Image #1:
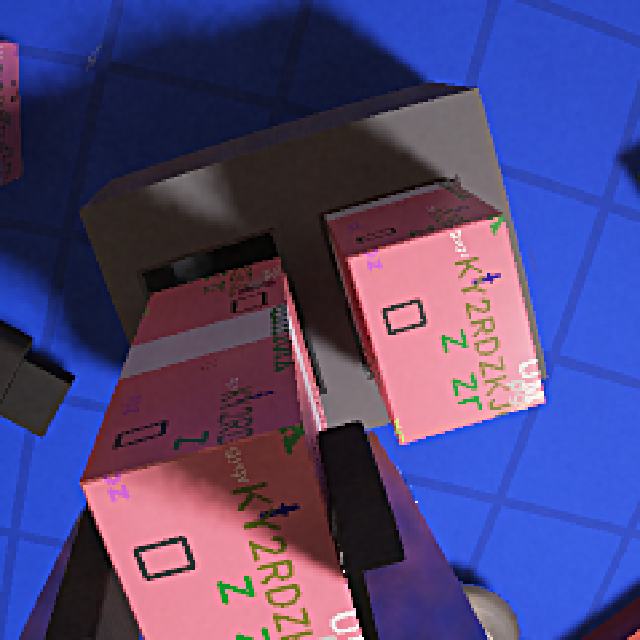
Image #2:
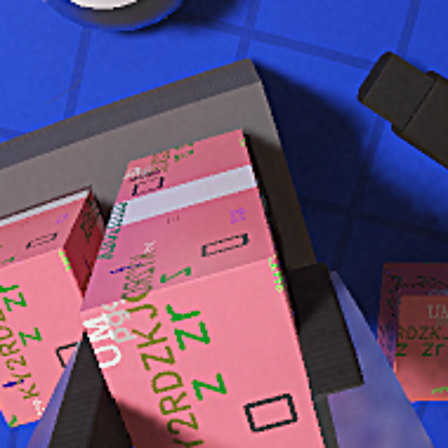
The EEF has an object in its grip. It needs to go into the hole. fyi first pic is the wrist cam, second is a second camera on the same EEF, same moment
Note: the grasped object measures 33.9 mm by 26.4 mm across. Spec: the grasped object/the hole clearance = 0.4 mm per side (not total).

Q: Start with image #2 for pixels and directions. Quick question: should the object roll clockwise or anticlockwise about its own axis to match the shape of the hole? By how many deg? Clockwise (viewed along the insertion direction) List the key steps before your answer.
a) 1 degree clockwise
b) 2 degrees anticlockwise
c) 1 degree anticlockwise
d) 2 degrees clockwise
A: Across its tip, its midline runs from (152, 229) to (261, 197)
Matched to the hole, that would run from (152, 230) to (260, 196)
So it's rolled about 2° clockwise
So: b
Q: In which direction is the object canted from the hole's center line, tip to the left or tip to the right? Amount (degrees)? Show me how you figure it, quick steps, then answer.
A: Tip at (206, 213)
50 mm back along its center line: (209, 293)
If it were straight, that would be at (206, 296)
The difference has a component of 2.6 px to the right
At about 5.67 px/mm, that's 2.6 / 5.67 = 0.5 mm
Its tail end leans asin(0.5 / 50) = 1° that way, so its tip points to the left
So: left, 1 degree
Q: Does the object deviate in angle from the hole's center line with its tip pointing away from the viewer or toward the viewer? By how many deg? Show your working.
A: Tip at (206, 213)
50 mm back along its center line: (209, 293)
If it were straight, that would be at (206, 296)
The difference has a component of 2.6 px toward the viewer
At about 5.24 px/mm, that's 2.6 / 5.24 = 0.5 mm
Its tail end leans asin(0.5 / 50) = 1° that way, so its tip points away from the viewer
So: away, 1 degree
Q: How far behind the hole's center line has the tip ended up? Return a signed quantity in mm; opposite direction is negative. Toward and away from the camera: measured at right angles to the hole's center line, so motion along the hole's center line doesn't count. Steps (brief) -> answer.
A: Image #2: tip at (206, 213), hole at (212, 225)
Image #1: tip at (239, 352), hole at (233, 332)
Let g be the gap along the axis, d the offset away from image #2's camera, and s the offset to the right in image #2
s ≈ -1.3 mm
In image #2 it looks -2.8 mm out along the axis: 0.3 g + 0.95 d + 0.01 s = -2.8
In image #1 it looks 4.0 mm out along the axis: 0.28 g - 0.96 d + 0.04 s = 4.0
Solving: g = 2.1 mm, d = -3.6 mm
So: -3.6
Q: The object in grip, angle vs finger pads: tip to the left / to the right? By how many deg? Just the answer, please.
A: left, 1 degree
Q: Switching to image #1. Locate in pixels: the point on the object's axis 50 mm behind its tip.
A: (236, 451)
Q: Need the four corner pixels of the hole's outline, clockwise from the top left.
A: (141, 274), (271, 232), (321, 389), (197, 426)
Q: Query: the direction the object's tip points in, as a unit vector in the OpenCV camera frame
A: [0.02, -0.45, 0.90]
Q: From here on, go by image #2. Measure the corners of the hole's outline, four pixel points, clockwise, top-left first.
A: (132, 175), (245, 139), (288, 274), (181, 306)
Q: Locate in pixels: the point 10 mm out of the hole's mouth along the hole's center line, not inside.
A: (212, 239)
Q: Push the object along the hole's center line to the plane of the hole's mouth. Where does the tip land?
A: (206, 210)
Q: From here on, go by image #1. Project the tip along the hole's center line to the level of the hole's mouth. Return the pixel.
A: (239, 349)
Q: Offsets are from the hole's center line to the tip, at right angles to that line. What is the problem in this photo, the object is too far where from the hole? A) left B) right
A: B
